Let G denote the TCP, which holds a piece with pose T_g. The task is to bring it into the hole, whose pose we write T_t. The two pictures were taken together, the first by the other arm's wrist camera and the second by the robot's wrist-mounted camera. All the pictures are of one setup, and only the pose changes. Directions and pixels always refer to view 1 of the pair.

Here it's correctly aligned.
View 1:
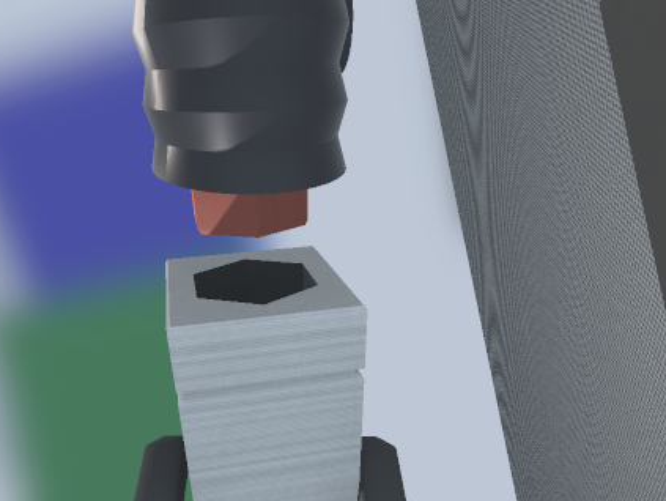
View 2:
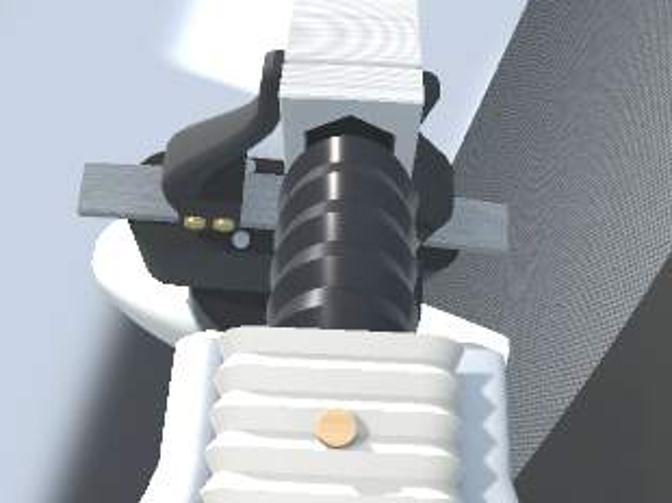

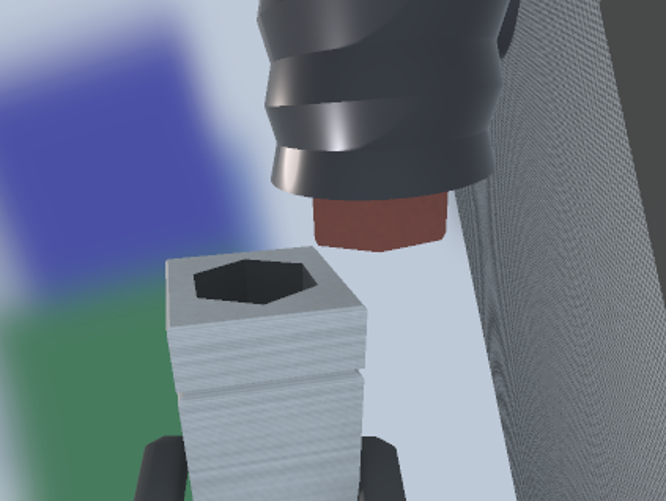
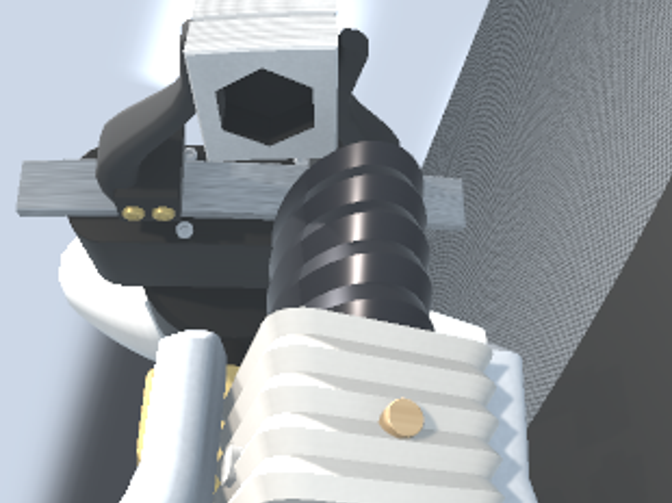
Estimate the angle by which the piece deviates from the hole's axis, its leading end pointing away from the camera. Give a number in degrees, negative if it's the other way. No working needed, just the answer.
-2

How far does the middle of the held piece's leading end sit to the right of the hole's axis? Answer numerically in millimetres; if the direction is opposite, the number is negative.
+14.2

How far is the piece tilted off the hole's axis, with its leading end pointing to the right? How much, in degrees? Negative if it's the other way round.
+3

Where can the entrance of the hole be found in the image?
(253, 279)

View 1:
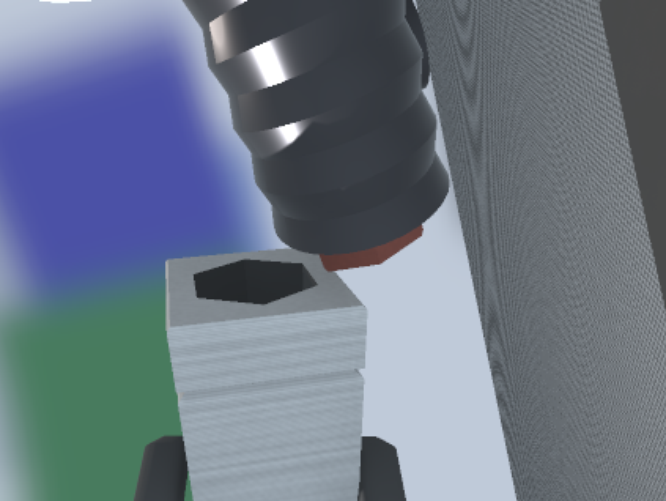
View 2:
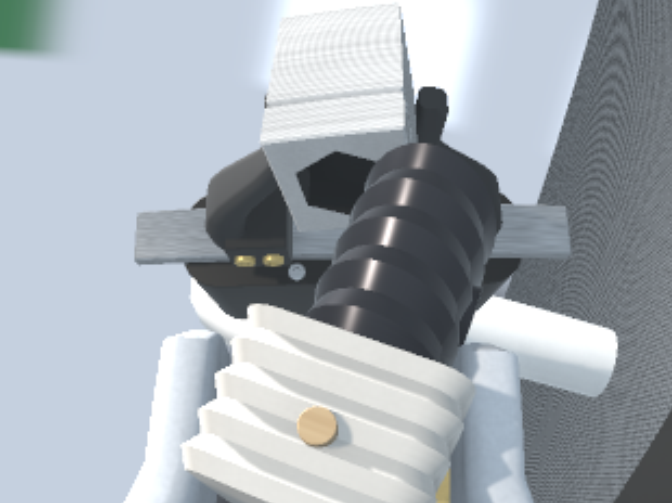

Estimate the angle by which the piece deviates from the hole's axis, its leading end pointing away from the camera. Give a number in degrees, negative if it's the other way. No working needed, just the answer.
+4

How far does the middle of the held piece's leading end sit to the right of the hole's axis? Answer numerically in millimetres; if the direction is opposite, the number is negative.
+14.6

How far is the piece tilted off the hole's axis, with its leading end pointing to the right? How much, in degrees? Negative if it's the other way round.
+19

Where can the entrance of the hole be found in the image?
(253, 279)
